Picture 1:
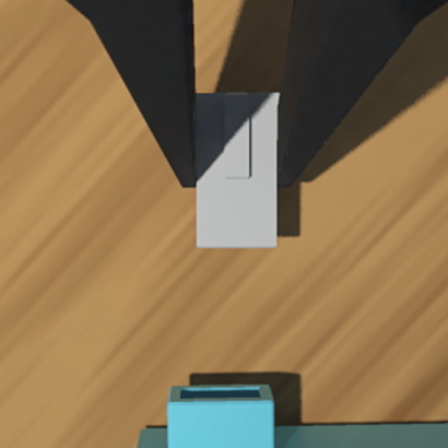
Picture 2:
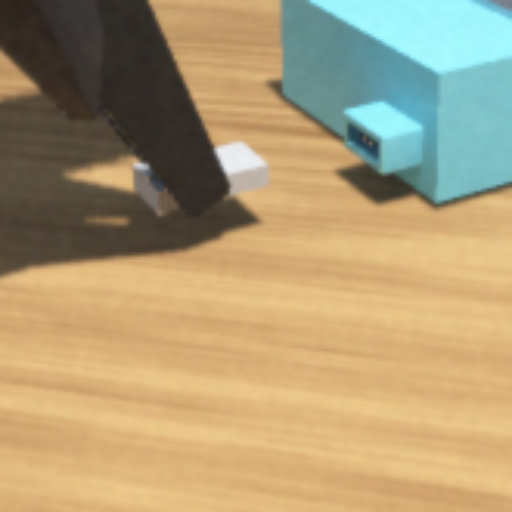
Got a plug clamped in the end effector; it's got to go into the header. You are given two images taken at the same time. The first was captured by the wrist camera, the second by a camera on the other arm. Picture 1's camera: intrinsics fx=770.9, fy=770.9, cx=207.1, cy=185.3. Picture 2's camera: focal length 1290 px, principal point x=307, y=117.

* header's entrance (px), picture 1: x=220, y=392
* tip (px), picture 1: x=235, y=246
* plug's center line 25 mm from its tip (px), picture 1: x=236, y=95
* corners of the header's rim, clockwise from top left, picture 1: x=180, y=388, x=258, y=387, x=260, y=397, x=179, y=398
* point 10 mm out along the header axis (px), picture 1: x=219, y=333
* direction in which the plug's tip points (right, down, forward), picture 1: [0.00, 1.00, 0.05]
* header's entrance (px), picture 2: x=362, y=142
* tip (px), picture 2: x=256, y=163
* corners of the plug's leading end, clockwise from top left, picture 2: x=242, y=141, x=268, y=164, x=269, y=185, x=243, y=162
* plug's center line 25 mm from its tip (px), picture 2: x=146, y=189
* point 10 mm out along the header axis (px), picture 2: x=322, y=152
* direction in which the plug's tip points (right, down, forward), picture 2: [0.89, -0.21, 0.42]
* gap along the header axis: 24.7 mm
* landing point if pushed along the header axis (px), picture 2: x=355, y=138
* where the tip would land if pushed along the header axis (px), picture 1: x=237, y=392

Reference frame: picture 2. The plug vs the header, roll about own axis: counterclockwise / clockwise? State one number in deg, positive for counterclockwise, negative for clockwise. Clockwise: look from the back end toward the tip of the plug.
0

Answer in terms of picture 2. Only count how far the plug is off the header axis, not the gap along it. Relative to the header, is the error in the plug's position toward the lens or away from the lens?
Away from the lens

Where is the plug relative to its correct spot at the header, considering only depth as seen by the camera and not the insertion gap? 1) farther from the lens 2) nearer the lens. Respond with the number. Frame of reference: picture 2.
1
